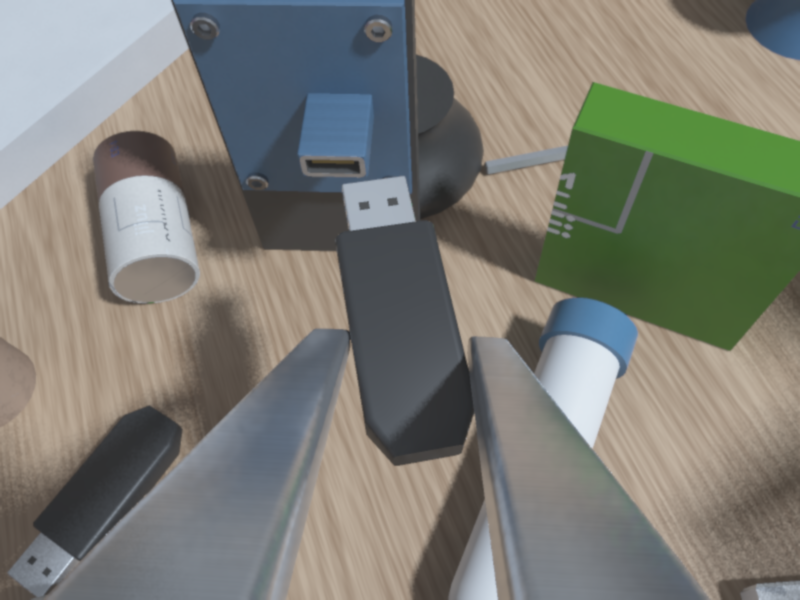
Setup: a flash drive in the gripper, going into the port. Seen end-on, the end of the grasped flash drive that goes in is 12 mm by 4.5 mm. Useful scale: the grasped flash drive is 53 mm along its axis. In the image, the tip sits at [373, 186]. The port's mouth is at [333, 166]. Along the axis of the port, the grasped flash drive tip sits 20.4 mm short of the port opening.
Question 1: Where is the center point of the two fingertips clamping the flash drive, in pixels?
[409, 343]
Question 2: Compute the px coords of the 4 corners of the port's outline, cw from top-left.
[304, 159], [359, 160], [360, 173], [307, 172]
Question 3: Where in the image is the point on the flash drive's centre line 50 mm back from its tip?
[424, 437]
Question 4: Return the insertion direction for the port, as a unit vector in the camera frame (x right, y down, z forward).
[0.05, -0.87, 0.49]
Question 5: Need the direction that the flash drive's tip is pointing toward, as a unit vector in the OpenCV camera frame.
[-0.18, -0.86, 0.47]
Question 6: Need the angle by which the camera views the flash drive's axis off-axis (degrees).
52.7°
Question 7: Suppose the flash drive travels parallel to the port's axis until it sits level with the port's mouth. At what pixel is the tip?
[381, 107]
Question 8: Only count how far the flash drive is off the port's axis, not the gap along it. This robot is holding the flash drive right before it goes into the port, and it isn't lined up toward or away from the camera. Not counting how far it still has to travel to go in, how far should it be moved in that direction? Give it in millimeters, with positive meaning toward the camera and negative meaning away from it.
-20.9 mm
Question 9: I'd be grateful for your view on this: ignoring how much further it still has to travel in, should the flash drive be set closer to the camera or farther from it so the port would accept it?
farther
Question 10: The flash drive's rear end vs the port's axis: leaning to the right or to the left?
right
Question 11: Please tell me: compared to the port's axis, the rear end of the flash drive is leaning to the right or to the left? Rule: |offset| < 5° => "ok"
right
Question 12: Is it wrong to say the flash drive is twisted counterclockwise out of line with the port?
Yes
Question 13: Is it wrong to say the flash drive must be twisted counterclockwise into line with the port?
No
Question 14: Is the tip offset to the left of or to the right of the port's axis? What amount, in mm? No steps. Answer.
right, 8.8 mm
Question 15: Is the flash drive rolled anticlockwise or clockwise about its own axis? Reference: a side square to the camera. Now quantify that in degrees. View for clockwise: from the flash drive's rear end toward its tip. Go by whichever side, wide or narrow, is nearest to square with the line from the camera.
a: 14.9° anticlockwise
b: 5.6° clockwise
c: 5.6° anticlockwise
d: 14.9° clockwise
b
